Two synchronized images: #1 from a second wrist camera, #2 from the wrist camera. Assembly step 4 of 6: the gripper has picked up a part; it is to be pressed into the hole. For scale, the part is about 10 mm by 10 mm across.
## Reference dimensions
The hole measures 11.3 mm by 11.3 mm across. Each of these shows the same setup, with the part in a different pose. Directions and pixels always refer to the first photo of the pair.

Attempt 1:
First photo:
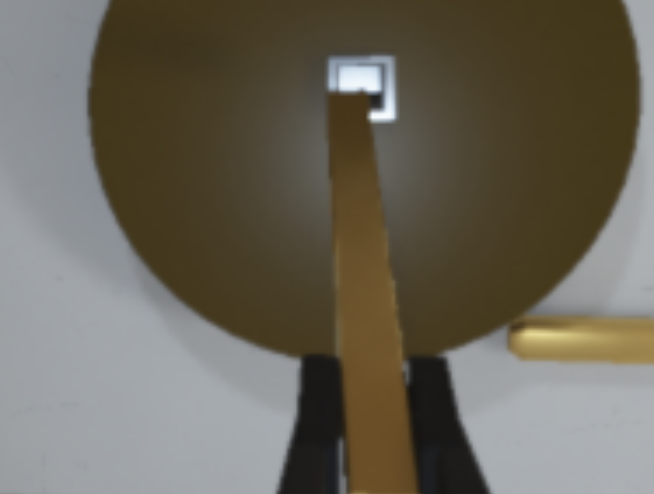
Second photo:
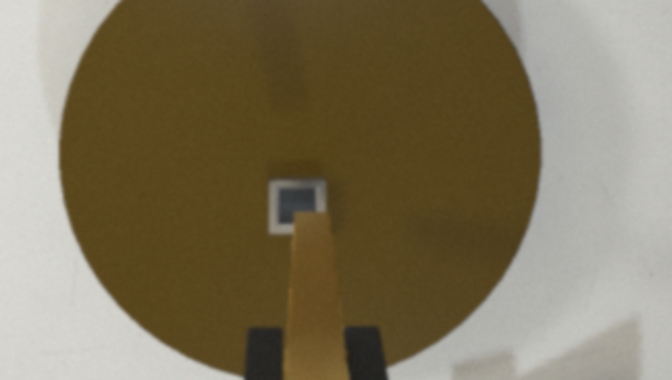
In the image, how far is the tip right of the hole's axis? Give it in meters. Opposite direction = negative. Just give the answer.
-0.004

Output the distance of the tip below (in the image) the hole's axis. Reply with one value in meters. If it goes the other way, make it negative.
0.001

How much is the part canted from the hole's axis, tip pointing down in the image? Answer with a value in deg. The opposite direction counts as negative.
-10
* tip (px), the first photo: (347, 107)

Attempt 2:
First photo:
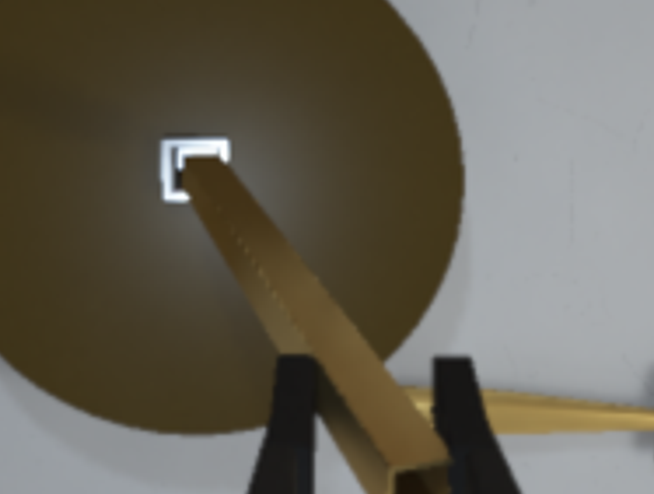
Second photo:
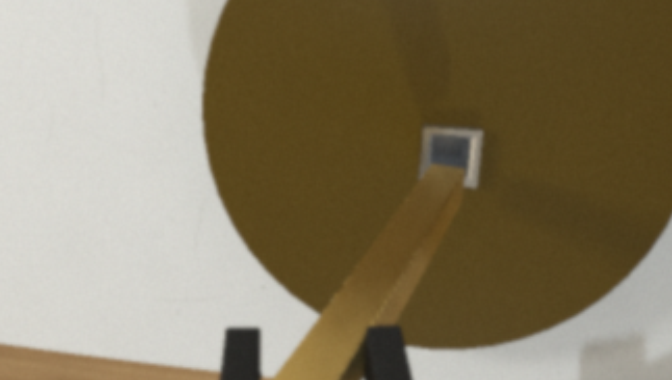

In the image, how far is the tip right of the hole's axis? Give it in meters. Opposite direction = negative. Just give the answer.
0.002

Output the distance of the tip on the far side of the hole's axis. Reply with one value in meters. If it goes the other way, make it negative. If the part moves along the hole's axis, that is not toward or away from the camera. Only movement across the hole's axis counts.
-0.004
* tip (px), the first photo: (200, 171)

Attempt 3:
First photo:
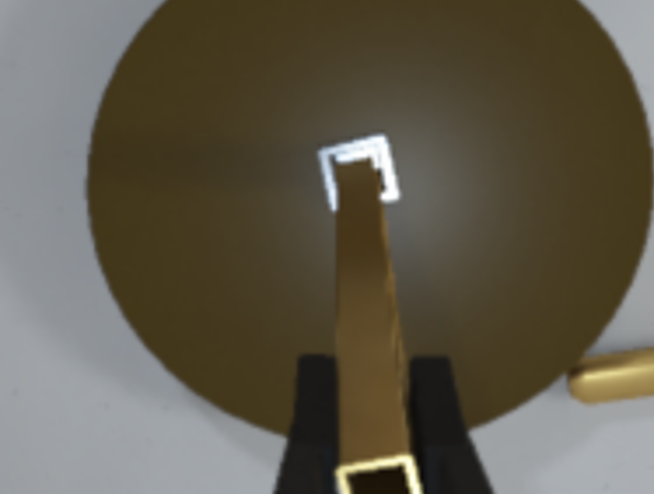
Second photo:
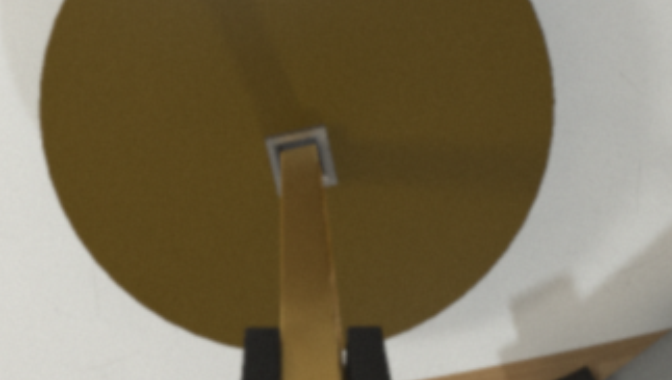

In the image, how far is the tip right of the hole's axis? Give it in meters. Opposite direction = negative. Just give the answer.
0.000

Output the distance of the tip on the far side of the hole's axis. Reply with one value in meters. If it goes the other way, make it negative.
0.000

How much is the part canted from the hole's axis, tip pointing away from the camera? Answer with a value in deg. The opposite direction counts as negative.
0
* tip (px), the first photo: (358, 176)
